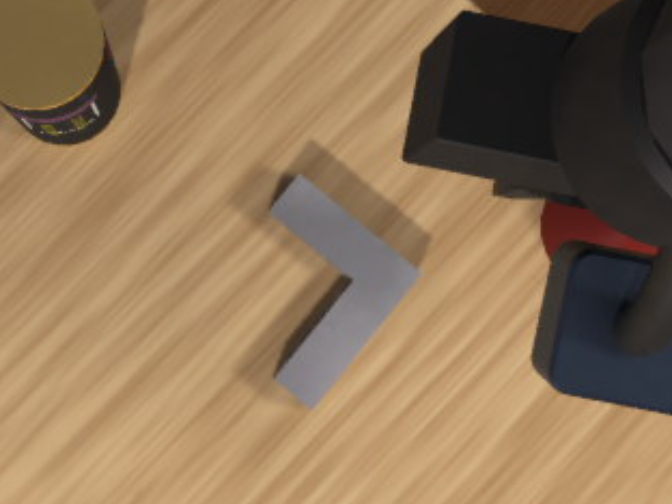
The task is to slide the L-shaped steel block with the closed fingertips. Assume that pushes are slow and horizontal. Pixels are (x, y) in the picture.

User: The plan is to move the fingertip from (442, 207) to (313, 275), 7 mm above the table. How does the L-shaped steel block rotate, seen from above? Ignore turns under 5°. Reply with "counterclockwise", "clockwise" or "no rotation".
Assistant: counterclockwise
